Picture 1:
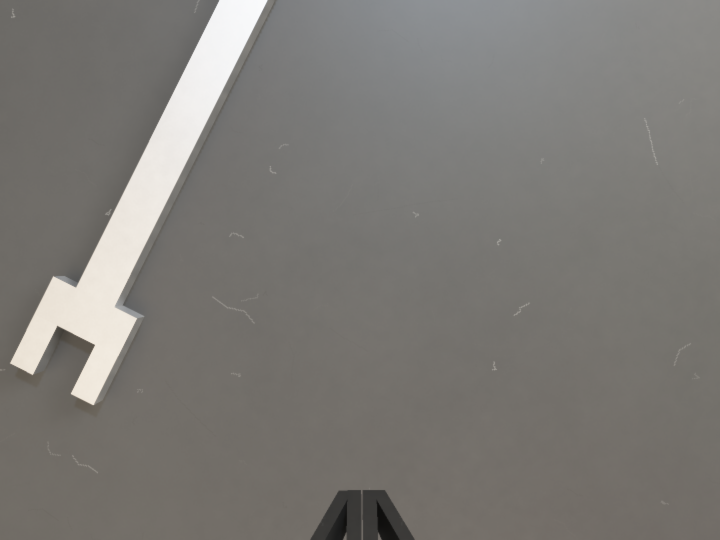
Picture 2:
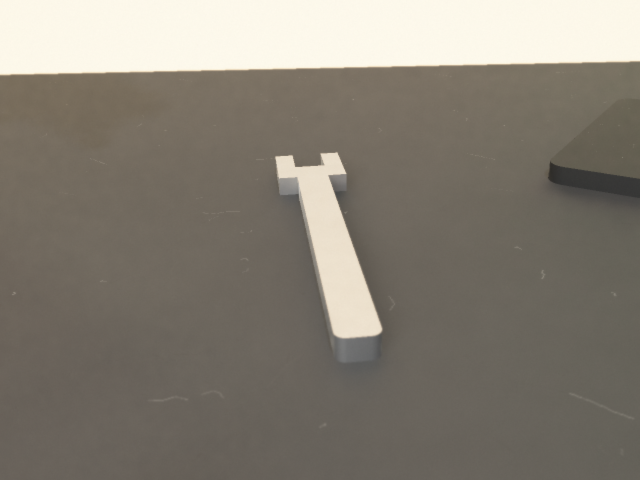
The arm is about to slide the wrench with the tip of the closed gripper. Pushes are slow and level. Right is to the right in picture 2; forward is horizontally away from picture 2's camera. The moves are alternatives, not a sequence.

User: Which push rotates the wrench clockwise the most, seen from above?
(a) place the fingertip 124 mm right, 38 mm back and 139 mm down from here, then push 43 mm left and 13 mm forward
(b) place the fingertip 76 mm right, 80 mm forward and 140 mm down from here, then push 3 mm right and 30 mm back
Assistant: (a)

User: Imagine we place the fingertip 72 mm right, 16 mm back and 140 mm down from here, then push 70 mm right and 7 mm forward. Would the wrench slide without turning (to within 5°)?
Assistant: No

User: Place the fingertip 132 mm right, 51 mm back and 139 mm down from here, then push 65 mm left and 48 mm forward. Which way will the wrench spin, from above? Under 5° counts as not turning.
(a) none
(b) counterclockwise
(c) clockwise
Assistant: c

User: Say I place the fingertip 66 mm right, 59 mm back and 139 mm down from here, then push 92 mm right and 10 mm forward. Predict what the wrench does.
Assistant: It slides, and turns counterclockwise by about 40° (seen from above).

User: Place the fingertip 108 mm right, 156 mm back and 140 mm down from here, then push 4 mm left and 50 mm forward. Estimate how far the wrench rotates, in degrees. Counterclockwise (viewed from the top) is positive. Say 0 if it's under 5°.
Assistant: 0

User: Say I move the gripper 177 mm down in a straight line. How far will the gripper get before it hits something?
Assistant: About 143 mm

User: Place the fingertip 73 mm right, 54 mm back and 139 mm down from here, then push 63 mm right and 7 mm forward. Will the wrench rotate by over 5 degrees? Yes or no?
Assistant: Yes

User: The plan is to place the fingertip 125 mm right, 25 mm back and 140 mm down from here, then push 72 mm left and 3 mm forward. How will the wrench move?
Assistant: It slides, and turns clockwise by about 35° (seen from above).

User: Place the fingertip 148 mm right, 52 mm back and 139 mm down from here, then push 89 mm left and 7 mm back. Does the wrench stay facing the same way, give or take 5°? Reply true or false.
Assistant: false

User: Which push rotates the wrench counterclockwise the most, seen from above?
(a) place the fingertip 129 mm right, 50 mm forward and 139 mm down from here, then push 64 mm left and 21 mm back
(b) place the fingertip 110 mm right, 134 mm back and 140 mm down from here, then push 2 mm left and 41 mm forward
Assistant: (a)

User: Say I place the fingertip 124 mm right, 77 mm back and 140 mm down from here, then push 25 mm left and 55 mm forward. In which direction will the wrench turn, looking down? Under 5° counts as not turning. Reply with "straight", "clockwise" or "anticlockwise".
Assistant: clockwise

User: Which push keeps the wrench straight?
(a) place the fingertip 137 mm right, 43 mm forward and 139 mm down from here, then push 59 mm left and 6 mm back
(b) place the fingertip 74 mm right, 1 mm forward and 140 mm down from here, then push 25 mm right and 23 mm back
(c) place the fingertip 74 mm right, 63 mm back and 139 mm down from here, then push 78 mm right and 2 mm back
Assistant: (b)
